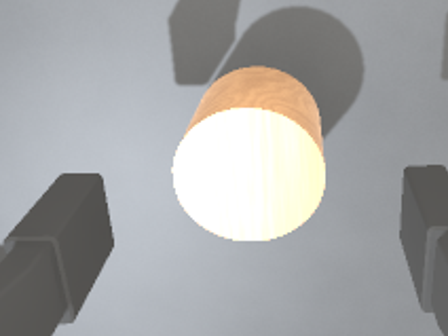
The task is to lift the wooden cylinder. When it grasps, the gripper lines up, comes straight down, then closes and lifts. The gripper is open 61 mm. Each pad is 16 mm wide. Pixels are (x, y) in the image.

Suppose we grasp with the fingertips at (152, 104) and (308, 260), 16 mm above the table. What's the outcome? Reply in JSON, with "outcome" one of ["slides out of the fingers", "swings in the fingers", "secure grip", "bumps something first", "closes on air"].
{"outcome": "secure grip"}
